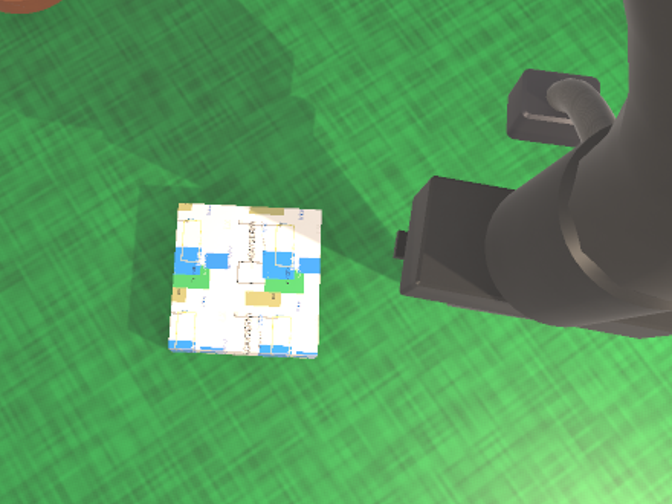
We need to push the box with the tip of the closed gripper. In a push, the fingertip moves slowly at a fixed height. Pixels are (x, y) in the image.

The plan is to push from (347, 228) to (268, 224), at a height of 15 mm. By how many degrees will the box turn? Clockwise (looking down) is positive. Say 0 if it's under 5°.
-23
